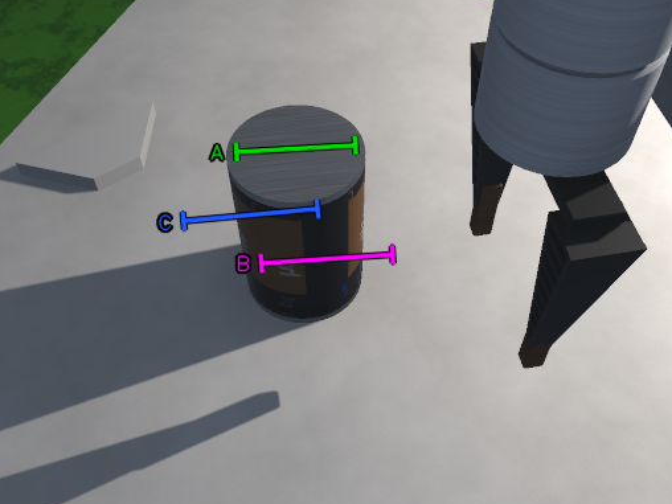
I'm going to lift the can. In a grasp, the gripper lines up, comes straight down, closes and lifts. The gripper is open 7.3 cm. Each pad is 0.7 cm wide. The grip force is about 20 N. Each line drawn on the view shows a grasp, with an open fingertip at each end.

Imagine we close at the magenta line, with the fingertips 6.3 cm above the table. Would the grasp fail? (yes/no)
yes
